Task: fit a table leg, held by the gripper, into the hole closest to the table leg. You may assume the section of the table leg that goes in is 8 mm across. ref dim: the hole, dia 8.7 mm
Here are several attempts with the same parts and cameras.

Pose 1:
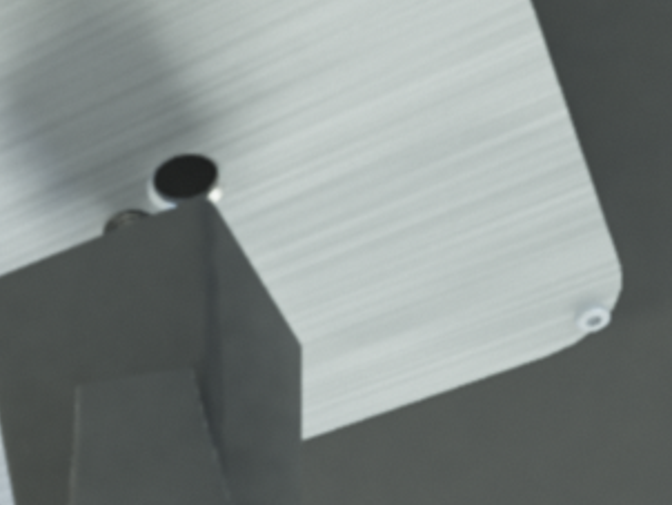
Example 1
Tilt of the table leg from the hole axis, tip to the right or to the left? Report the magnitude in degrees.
2° right

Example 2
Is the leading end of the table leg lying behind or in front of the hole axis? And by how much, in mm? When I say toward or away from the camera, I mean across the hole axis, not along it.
3.4 mm behind

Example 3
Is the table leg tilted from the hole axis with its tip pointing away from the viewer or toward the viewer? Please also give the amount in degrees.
1° toward

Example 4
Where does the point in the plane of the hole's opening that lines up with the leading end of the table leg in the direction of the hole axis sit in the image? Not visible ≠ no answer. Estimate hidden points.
[129, 214]

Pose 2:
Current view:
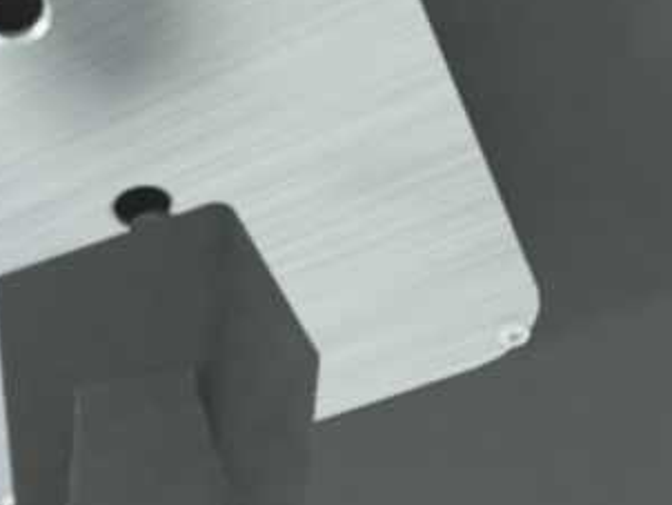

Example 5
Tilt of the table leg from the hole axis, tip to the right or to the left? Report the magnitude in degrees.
6° right

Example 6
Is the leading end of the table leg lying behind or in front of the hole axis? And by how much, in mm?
10.2 mm in front

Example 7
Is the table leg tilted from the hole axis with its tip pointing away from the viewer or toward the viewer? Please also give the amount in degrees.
0°

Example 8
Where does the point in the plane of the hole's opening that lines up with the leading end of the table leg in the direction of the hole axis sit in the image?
[146, 155]

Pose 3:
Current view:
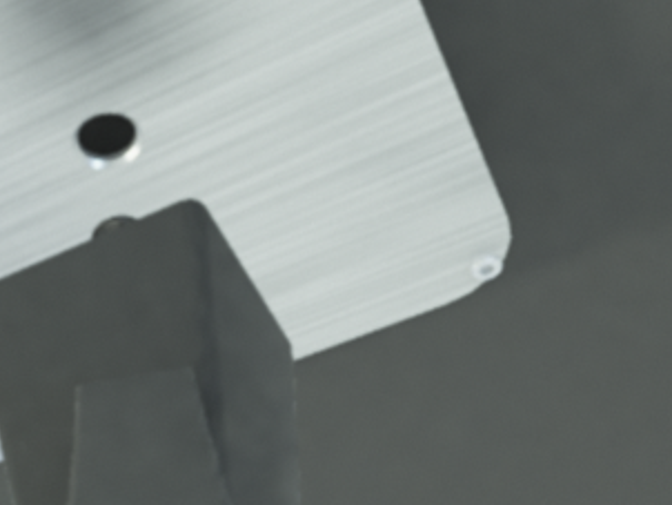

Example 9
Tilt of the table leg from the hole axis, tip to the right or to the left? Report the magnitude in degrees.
0°

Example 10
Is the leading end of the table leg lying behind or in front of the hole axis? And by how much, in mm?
0.0 mm

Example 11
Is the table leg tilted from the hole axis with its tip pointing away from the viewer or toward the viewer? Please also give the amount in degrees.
0°

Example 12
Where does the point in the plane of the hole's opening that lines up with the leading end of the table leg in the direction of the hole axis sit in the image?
[106, 140]

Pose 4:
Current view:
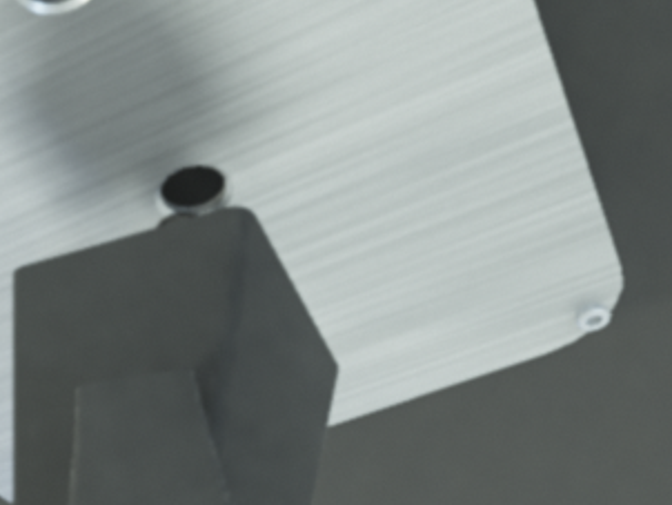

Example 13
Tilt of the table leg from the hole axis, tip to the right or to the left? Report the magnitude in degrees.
11° right

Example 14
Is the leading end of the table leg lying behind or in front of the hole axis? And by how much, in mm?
2.9 mm behind

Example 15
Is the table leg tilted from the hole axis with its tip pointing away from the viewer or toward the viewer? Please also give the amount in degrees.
4° away

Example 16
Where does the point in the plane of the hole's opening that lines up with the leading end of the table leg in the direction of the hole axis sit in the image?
[181, 213]

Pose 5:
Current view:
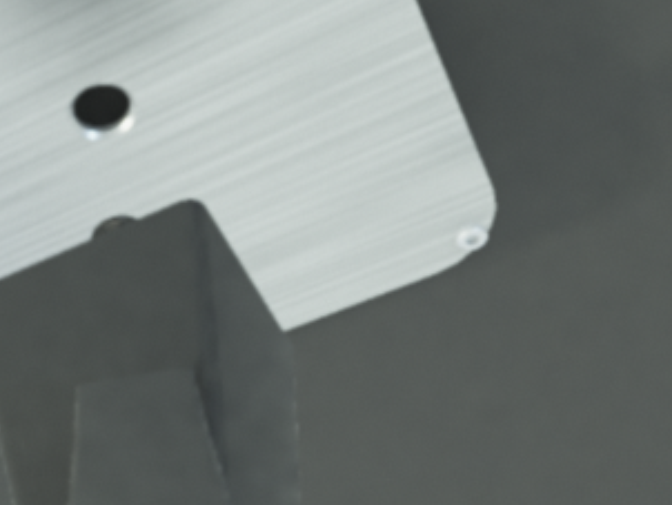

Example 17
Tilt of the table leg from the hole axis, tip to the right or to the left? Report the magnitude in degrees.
0°

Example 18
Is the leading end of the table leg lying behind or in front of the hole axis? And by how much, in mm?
0.0 mm

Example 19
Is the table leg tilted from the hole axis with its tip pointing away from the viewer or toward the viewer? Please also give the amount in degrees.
0°

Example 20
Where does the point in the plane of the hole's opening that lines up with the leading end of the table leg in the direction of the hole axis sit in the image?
[102, 111]

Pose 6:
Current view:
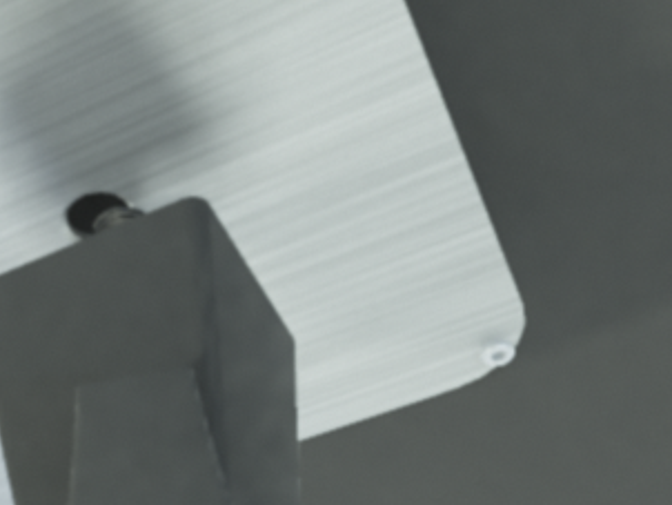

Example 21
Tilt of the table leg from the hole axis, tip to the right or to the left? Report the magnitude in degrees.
1° right

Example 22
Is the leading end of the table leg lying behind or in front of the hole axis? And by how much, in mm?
0.9 mm in front

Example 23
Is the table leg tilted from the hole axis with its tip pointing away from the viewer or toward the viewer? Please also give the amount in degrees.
2° toward

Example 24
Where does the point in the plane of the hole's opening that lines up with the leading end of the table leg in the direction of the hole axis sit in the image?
[120, 212]

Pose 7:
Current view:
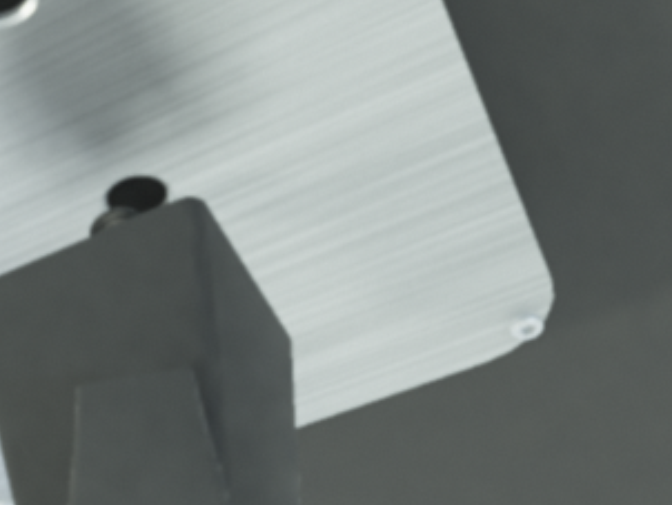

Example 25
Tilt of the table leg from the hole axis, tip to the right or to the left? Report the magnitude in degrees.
0°

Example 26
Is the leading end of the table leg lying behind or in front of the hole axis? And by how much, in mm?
3.8 mm in front

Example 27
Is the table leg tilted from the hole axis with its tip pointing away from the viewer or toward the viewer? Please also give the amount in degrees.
1° toward

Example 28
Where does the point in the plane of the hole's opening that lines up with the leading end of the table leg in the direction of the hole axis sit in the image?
[112, 185]

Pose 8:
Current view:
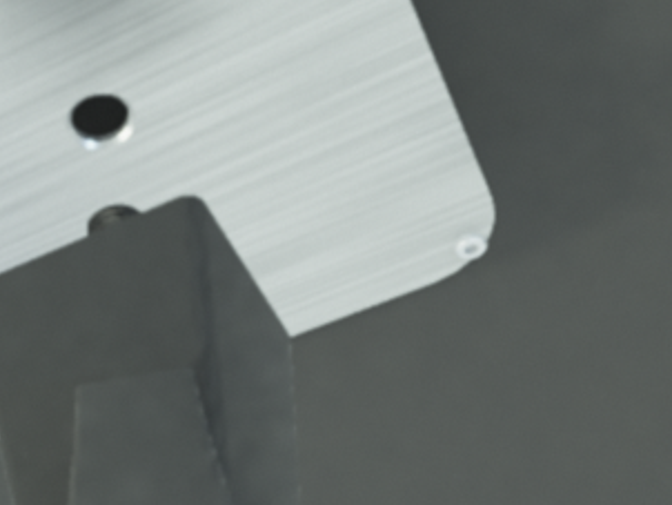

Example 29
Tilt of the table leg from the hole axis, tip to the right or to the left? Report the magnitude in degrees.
0°

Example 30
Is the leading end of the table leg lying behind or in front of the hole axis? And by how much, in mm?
3.0 mm in front

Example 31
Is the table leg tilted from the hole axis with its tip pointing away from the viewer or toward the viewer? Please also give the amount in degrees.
3° toward

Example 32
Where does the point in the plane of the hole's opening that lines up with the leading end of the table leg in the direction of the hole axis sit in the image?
[99, 104]
